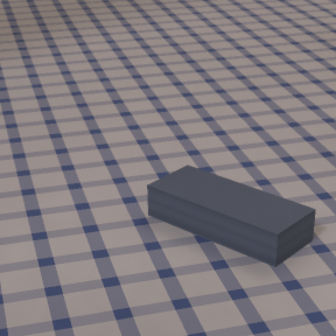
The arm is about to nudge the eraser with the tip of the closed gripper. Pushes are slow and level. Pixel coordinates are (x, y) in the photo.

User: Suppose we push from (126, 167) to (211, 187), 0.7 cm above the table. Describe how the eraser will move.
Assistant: It slides, and turns clockwise by about 25° (seen from above).
